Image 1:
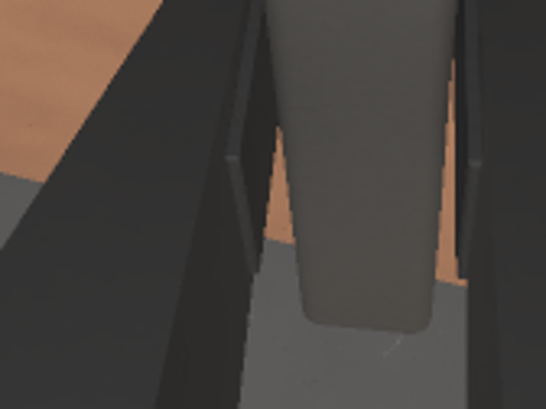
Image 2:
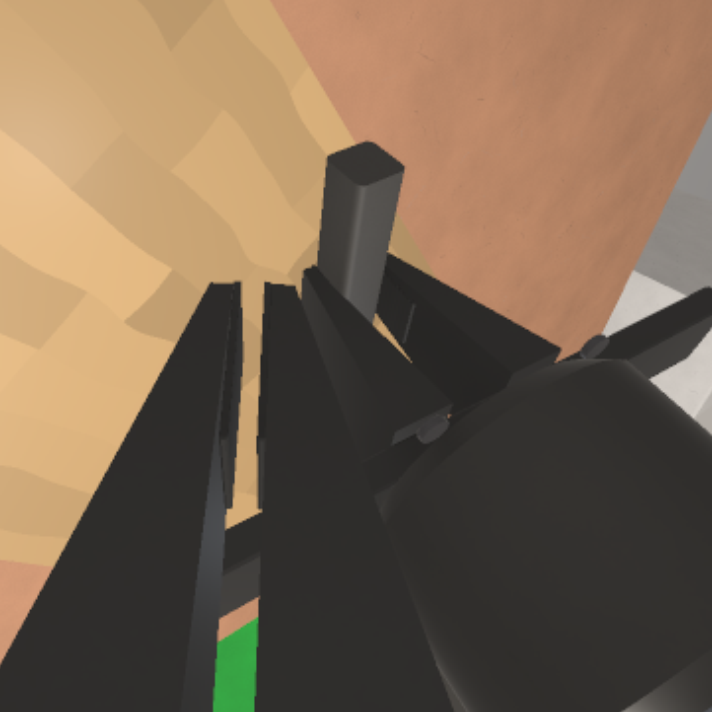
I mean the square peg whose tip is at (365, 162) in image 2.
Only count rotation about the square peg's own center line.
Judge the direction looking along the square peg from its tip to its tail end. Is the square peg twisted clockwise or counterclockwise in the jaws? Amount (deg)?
5° counterclockwise
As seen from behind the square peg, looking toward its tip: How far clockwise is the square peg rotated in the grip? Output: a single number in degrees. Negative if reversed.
5
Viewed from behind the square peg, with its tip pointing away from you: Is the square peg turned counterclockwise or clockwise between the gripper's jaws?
clockwise
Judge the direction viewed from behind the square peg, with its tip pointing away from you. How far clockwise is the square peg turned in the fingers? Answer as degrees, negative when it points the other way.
5
